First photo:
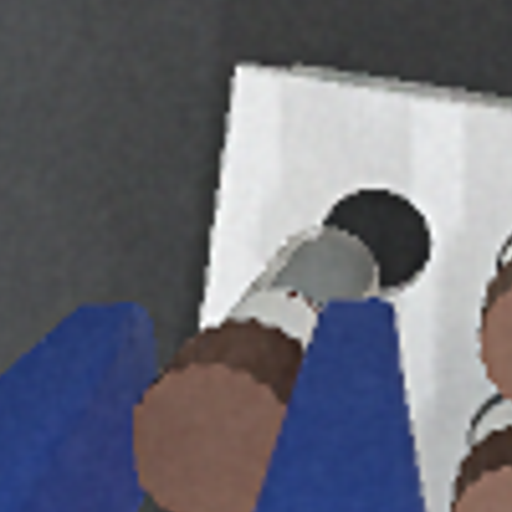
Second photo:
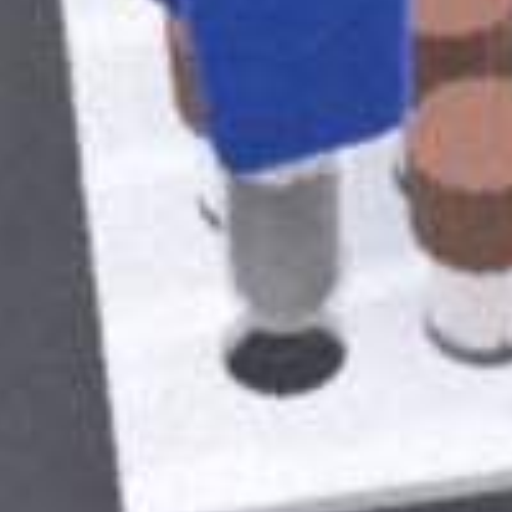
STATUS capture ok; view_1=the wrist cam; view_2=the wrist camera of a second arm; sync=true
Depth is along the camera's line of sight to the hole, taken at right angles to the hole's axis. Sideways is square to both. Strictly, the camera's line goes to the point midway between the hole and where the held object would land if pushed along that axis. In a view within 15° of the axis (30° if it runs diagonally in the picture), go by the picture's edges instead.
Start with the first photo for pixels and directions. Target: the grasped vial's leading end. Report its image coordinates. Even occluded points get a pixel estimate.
(327, 276)
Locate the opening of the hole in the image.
(375, 243)
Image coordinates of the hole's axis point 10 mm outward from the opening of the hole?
(364, 274)
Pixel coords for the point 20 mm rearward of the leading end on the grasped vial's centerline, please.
(272, 357)
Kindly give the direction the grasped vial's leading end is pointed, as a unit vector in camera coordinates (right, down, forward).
[0.10, -0.20, 0.97]
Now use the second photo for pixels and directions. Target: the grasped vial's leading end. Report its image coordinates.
(285, 286)
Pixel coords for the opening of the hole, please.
(284, 347)
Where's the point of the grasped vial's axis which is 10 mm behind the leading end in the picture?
(283, 203)
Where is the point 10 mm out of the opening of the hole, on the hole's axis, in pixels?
(275, 262)
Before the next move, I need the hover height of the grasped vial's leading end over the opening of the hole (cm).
1.07
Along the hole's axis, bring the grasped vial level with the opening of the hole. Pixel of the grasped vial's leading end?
(295, 376)
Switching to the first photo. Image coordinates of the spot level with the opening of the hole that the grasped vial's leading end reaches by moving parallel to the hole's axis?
(341, 242)
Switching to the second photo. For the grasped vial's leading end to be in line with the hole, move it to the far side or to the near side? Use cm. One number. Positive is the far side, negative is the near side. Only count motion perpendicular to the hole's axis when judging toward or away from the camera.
0.30
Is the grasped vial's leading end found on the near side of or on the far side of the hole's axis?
near side
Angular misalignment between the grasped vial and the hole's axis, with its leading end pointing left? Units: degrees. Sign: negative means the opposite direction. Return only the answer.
2.4
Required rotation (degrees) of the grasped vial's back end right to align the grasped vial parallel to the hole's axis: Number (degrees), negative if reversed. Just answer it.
-2.4
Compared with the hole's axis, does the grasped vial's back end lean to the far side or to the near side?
near side
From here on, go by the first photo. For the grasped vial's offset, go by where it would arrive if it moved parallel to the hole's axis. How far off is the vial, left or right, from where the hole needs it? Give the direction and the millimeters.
2.9 mm left
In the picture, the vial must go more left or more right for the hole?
More right
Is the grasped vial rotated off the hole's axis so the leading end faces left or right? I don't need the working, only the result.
right
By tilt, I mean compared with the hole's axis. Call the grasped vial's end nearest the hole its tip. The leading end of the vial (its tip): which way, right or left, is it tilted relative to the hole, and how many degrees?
Right, 4.3°
